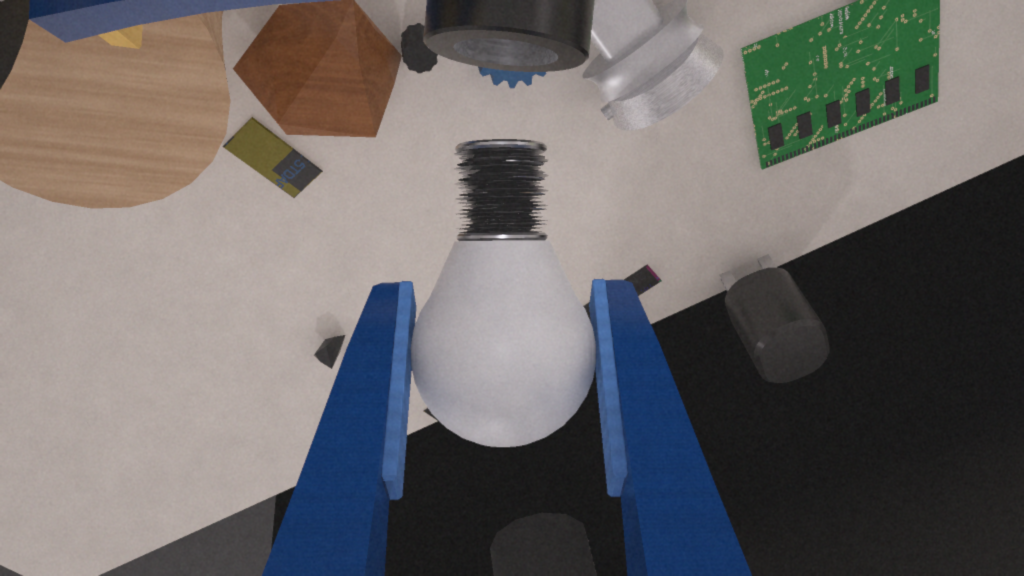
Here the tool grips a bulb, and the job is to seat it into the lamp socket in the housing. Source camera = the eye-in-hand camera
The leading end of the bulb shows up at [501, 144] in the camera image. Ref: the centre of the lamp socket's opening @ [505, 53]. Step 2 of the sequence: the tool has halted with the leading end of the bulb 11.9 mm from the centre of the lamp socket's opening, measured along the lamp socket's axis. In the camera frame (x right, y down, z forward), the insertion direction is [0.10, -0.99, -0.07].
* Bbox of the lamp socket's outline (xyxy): [453, 38, 557, 65]
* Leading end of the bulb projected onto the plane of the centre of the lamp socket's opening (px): [510, 49]
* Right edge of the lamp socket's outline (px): [558, 58]
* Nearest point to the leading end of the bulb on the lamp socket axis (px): [497, 146]
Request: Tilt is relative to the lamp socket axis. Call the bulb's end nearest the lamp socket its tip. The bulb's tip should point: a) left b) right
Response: b
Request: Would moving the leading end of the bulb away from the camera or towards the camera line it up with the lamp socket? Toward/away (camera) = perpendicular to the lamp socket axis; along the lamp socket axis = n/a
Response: Away
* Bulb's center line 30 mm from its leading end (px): [503, 382]
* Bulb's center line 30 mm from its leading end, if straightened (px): [478, 380]
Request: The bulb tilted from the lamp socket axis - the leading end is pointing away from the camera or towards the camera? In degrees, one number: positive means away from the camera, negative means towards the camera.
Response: 0
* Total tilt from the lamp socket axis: 6°
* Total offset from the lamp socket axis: 2.3 mm
